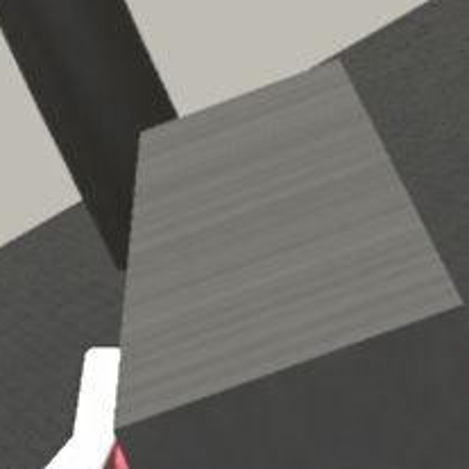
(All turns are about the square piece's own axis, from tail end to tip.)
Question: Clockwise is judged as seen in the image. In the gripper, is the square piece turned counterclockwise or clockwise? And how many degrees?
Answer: 21 degrees counterclockwise

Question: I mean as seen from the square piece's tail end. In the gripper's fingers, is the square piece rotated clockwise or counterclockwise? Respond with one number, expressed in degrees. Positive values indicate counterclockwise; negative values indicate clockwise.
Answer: 21

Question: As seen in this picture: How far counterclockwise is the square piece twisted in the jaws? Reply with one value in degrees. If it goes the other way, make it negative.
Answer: 21

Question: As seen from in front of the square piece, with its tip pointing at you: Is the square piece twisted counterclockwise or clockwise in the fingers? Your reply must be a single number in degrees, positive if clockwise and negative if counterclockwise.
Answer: 21
